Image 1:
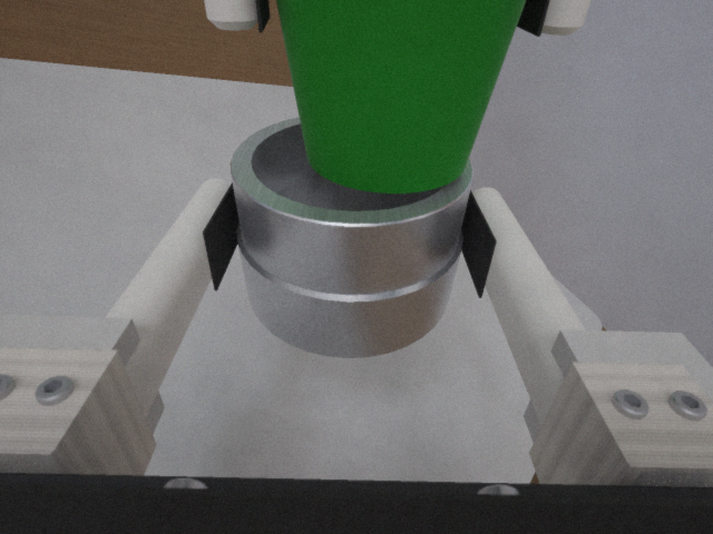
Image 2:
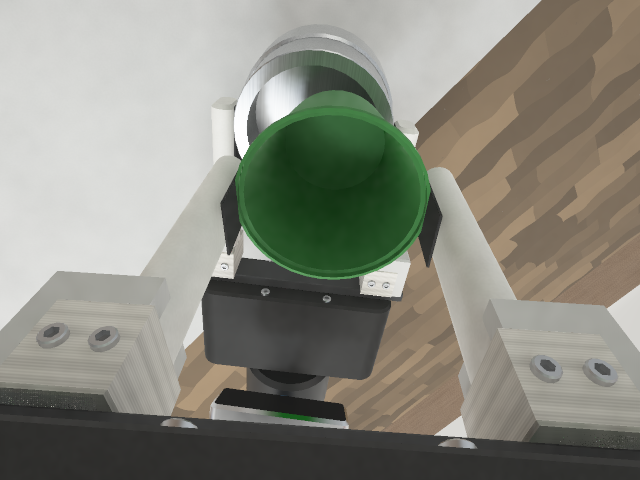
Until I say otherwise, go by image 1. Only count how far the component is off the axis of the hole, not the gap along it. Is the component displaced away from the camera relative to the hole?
No
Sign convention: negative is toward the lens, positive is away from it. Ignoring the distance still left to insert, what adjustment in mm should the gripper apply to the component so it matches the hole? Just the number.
1
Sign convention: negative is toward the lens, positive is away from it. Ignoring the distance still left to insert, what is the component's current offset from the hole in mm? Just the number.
-1
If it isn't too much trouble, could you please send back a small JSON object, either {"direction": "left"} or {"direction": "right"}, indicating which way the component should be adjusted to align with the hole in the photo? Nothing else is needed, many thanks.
{"direction": "left"}
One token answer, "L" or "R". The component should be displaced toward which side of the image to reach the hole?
L
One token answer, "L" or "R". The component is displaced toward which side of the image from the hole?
R
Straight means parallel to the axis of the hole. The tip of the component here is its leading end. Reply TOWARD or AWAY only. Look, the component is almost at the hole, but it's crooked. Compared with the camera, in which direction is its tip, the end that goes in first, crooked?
TOWARD
